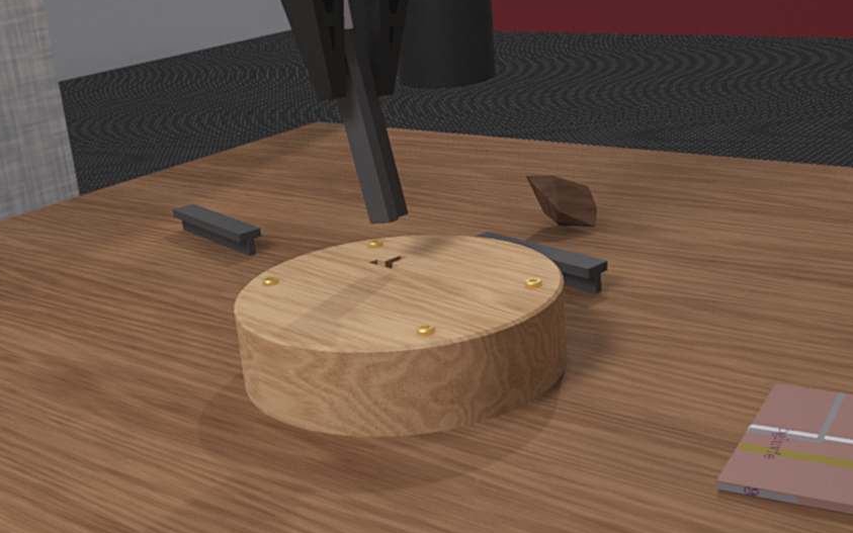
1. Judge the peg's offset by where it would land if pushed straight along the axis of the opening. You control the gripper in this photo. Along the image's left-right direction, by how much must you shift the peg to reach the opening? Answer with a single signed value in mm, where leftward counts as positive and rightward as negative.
+1 mm

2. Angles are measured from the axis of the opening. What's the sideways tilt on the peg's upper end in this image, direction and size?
Left, 9°

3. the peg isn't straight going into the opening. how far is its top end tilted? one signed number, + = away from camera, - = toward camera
+8°

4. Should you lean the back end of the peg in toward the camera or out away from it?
toward
